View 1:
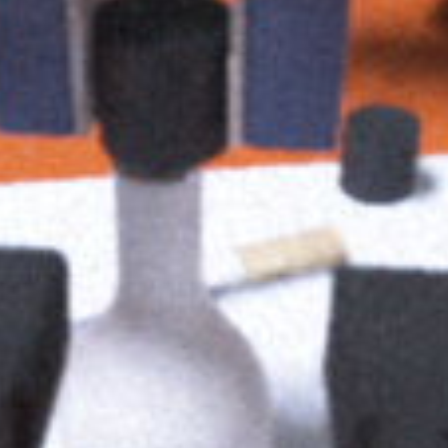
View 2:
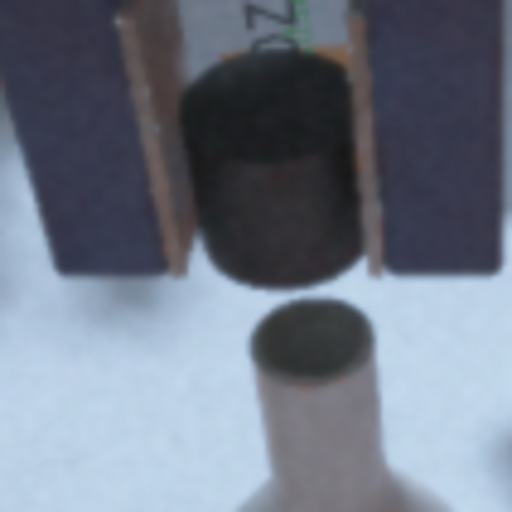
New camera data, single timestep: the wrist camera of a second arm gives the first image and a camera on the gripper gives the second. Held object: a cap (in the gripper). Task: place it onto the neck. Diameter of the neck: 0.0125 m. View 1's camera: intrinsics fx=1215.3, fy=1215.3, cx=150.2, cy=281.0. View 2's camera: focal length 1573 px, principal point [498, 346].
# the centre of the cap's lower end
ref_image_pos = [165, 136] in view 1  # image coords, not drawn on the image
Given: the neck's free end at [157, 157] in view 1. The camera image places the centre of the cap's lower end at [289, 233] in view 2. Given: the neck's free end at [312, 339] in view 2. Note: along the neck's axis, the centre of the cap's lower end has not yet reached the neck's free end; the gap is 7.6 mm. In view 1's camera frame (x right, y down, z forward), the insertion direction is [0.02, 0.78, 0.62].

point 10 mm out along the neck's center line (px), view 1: [156, 90]
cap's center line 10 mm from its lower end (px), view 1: [164, 63]
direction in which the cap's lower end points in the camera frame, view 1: [0.02, 0.79, 0.62]
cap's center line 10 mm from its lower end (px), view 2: [278, 154]
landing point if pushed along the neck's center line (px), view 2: [296, 289]
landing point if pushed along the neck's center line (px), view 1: [166, 187]
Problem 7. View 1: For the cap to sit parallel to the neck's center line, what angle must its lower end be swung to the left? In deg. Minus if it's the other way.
0.0
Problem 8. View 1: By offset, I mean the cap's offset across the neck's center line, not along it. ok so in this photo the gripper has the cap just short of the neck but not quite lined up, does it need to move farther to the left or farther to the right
farther to the left
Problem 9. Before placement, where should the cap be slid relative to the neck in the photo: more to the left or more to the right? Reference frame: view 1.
It should be slid more to the left.
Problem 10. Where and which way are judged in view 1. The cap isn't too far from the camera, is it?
No, it isn't.
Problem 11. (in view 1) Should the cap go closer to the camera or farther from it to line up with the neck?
Farther
